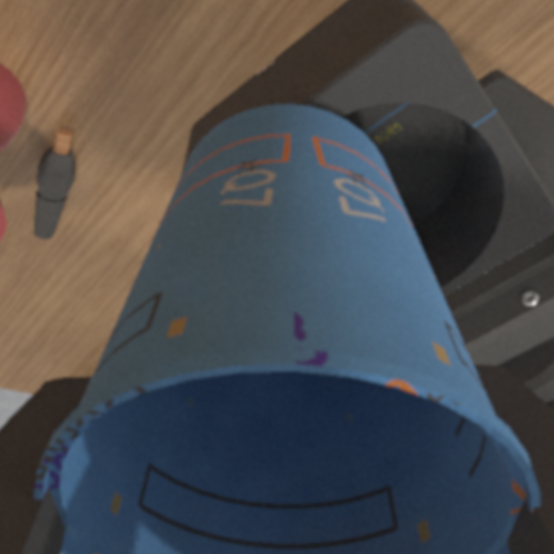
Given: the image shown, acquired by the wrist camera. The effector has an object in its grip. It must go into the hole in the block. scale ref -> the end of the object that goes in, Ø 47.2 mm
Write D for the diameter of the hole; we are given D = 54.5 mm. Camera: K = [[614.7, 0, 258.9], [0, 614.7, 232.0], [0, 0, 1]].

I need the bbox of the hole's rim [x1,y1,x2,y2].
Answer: [271, 102, 504, 304]
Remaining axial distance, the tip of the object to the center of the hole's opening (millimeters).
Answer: 3.6 mm
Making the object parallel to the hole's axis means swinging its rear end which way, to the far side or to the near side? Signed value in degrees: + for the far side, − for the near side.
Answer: -3.6
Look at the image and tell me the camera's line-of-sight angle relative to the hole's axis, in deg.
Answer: 32.5°
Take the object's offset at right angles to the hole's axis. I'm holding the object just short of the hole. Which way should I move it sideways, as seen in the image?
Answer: Right.
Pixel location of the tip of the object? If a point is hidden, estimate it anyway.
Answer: [284, 201]
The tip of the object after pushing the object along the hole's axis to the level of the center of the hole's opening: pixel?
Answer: [284, 193]
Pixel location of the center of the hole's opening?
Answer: [386, 213]
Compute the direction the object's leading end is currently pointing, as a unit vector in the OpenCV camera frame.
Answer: [0.04, -0.59, 0.80]
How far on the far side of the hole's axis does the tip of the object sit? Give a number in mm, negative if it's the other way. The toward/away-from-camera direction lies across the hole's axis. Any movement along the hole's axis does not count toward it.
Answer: -11.6
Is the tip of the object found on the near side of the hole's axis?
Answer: Yes
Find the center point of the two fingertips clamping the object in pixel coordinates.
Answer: [275, 378]
